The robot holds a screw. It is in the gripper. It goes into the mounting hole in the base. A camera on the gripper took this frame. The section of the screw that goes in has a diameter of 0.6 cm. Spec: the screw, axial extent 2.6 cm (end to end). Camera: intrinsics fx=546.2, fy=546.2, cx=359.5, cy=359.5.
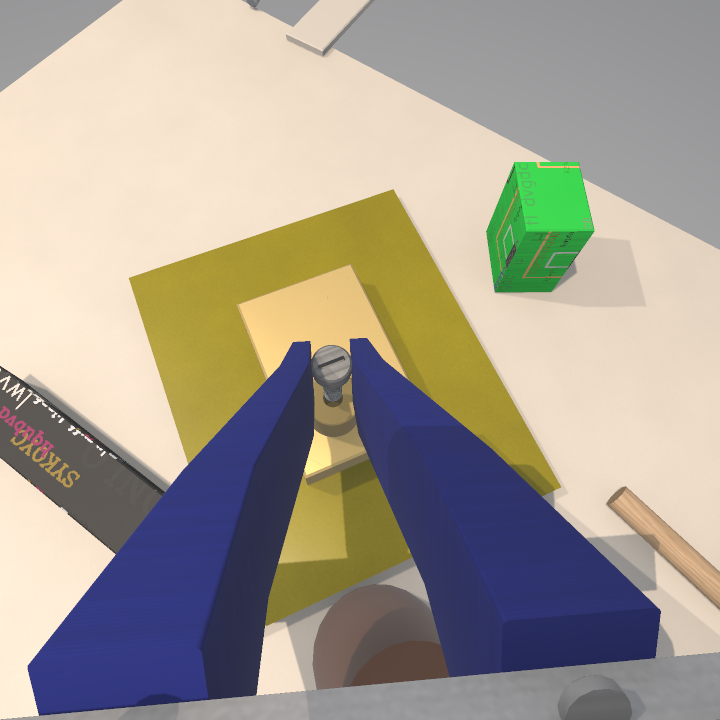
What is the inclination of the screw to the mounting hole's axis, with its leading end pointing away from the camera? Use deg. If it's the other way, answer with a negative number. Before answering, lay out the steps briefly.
If it were straight, the screw would be seen about 19° from end-on
It's seen about 19° from end-on
Its top leans 19 - 19 = 0°
Answer: 0

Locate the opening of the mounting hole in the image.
(333, 397)

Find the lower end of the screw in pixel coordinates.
(332, 393)

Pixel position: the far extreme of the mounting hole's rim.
(332, 388)

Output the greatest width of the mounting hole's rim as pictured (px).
20 px

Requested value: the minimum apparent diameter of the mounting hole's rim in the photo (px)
19 px

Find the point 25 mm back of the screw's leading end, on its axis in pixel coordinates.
(331, 363)

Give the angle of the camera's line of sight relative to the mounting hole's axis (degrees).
19°

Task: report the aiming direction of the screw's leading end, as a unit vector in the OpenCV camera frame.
[-0.03, 0.38, 0.92]

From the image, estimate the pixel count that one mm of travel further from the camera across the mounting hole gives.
2.9

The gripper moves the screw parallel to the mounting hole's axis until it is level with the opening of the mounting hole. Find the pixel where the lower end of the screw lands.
(333, 398)

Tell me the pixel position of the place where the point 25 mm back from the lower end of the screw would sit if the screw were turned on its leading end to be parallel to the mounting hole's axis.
(331, 363)
